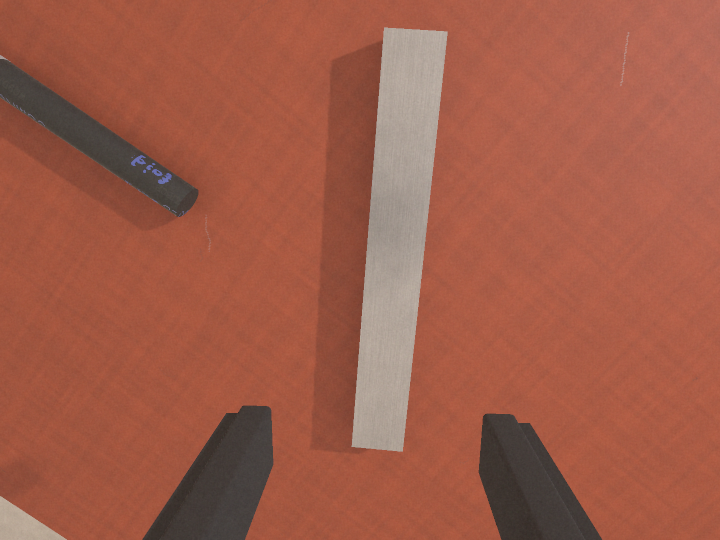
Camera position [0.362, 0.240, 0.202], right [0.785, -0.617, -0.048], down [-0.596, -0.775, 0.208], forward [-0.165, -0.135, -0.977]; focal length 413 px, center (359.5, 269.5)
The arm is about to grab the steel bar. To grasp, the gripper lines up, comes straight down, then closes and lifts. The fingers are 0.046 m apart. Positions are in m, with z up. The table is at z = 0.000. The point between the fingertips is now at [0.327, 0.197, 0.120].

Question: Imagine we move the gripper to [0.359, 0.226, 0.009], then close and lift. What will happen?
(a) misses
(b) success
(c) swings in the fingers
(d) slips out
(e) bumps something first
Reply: b

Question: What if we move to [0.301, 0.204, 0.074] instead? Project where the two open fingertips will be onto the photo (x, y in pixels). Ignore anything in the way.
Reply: [236, 381] and [371, 385]

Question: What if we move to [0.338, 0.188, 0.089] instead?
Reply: [345, 373] and [502, 378]

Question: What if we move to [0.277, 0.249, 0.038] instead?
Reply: [153, 292] and [261, 295]

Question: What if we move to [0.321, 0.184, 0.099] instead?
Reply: [304, 437] and [470, 443]

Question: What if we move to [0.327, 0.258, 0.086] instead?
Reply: [163, 209] and [324, 211]

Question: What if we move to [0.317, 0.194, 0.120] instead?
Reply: [244, 467] and [447, 476]

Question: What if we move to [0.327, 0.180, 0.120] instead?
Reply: [319, 488] and [522, 496]
